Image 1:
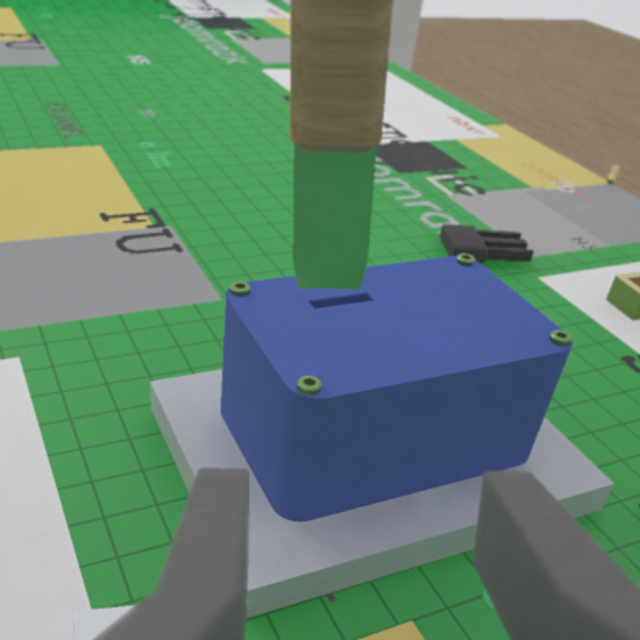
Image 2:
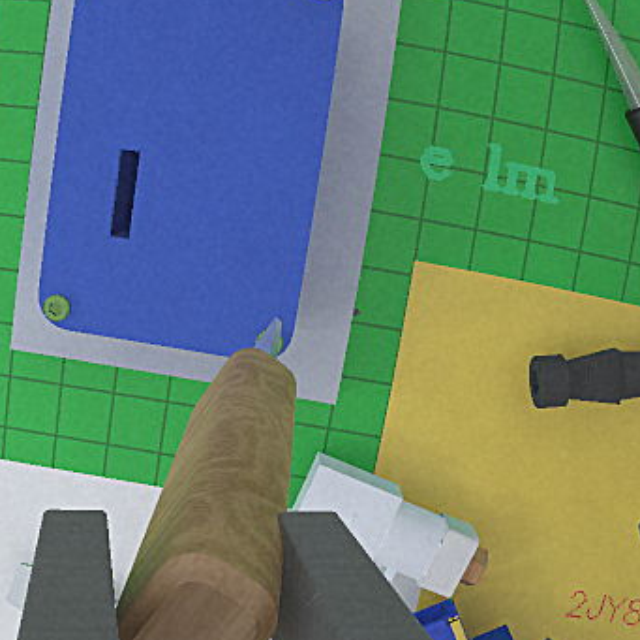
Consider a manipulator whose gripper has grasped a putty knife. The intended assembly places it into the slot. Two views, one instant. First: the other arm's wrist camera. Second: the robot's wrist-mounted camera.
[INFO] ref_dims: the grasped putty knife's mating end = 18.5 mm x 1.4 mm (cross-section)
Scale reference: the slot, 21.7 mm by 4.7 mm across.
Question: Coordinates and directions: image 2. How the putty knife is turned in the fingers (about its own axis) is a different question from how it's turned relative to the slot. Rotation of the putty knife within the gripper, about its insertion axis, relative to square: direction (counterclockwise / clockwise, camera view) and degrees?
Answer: clockwise, 29.6°
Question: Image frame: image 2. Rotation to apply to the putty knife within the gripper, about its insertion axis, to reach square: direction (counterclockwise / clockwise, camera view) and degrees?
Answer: counterclockwise, 29.6°
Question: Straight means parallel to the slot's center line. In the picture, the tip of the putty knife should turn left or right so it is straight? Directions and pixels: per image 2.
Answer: left
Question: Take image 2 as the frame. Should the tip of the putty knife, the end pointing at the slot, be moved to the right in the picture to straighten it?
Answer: No
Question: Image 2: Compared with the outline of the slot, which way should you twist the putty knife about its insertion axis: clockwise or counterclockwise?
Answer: Twist it counterclockwise.
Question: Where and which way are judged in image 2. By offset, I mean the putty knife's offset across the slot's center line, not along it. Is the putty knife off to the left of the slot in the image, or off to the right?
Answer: It's off to the right.
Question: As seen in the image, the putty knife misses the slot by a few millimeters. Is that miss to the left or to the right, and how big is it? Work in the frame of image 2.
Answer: To the right, 34 mm
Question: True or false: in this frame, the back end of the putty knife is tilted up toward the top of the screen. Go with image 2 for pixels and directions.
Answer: False
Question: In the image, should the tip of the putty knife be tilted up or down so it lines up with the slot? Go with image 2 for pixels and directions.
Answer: down
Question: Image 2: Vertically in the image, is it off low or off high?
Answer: Low
